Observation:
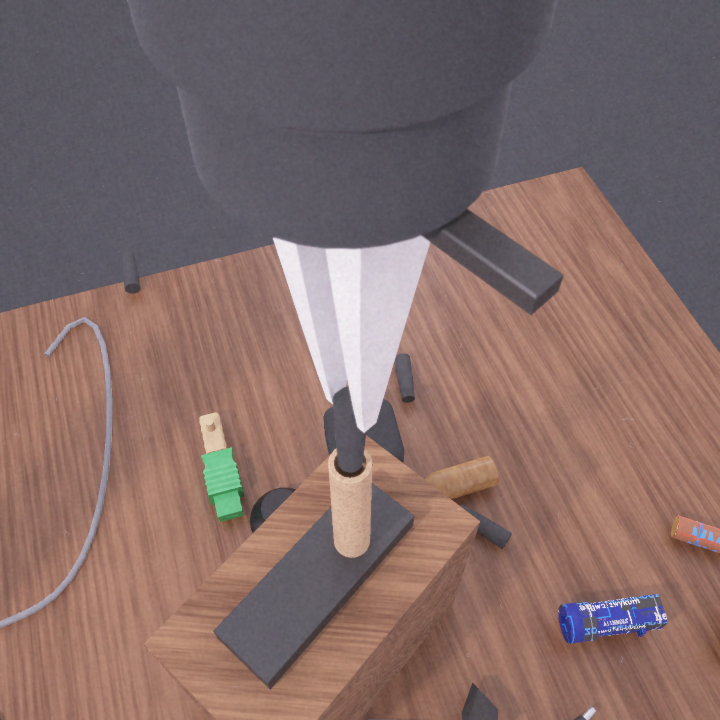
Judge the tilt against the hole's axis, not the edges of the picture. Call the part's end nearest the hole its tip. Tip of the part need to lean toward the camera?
No

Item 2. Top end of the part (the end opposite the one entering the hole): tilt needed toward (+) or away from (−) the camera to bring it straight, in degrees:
8.9°

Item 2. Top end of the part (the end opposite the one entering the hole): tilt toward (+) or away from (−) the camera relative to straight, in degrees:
-8.9°
